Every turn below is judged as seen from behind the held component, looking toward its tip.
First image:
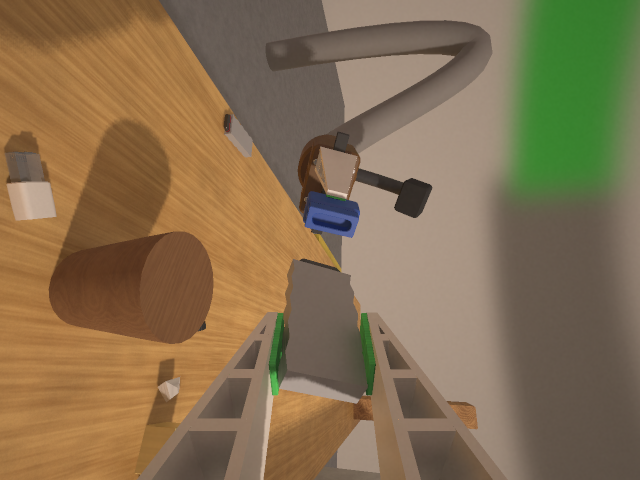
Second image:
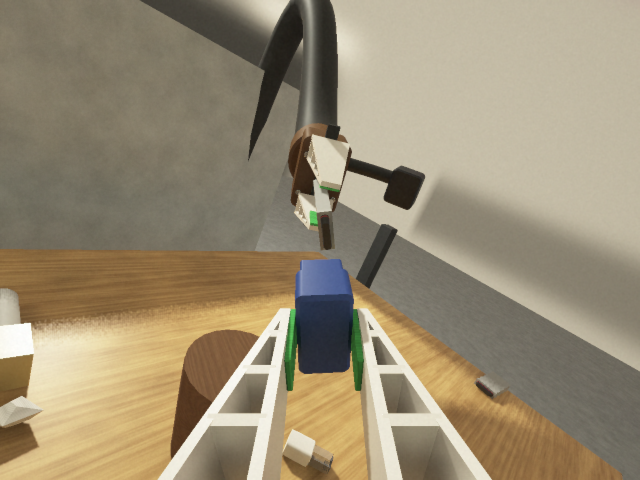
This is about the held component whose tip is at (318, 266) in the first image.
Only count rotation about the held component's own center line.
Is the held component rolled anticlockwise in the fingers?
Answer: no

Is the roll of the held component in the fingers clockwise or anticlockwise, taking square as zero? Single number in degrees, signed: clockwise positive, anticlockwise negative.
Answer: 20
